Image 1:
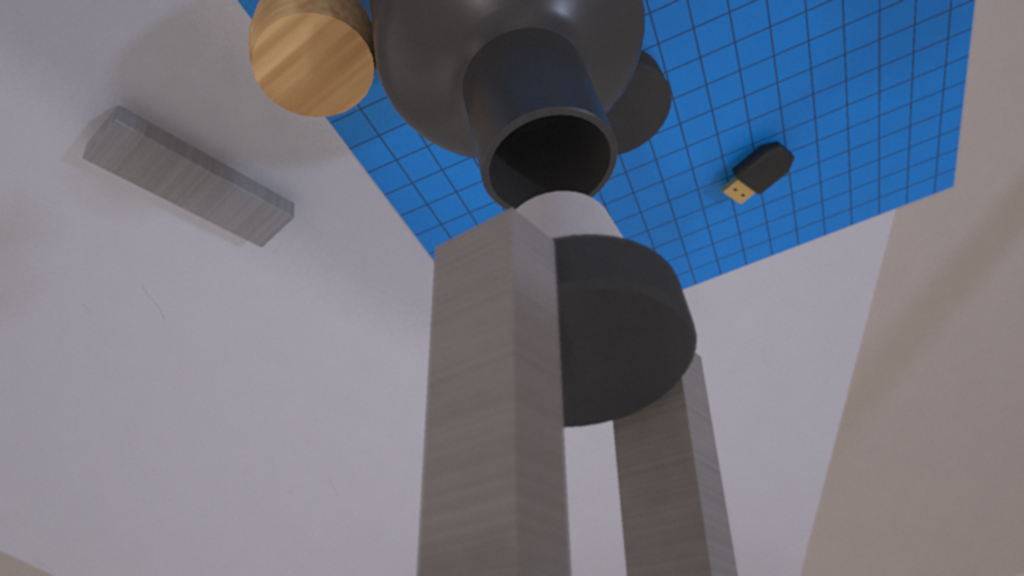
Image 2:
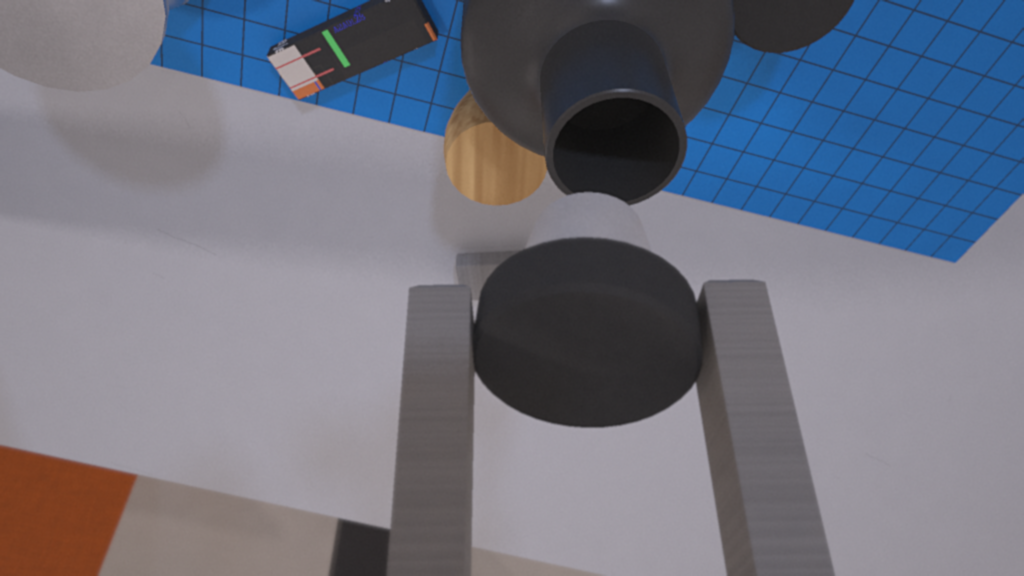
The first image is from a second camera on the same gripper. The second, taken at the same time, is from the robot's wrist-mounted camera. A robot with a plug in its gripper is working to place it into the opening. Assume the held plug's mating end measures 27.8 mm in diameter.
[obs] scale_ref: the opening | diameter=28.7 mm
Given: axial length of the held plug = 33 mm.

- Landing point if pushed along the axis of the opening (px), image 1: (529, 144)
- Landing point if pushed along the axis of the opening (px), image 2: (578, 151)
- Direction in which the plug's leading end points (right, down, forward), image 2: [0.09, -0.72, 0.68]
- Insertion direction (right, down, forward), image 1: [-0.17, -0.75, 0.64]
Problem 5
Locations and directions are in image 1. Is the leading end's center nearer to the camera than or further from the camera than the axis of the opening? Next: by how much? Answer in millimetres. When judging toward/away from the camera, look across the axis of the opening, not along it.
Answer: Nearer, 8.1 mm
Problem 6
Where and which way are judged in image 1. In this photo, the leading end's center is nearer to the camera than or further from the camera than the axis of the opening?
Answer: Nearer
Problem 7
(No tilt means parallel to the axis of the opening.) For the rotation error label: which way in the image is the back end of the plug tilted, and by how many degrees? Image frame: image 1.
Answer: Left, 4°
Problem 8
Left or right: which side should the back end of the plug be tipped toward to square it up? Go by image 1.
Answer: Right
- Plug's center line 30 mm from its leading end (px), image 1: (580, 351)
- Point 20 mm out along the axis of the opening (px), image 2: (626, 209)
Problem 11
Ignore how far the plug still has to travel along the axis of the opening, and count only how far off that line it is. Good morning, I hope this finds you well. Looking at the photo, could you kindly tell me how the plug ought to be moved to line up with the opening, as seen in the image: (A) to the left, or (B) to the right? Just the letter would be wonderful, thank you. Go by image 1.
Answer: B
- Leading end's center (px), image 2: (588, 235)
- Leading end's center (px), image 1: (557, 234)
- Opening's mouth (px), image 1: (550, 166)
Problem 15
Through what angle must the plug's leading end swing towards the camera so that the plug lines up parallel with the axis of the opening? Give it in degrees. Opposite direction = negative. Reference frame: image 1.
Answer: 4
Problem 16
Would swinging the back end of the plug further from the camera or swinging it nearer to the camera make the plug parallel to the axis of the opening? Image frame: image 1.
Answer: Further
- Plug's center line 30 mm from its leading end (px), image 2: (584, 353)
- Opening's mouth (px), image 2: (615, 153)
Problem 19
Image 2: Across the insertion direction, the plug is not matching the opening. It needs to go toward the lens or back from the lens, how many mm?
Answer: Back from the lens, 2.3 mm.
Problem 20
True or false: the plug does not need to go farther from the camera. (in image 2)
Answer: False
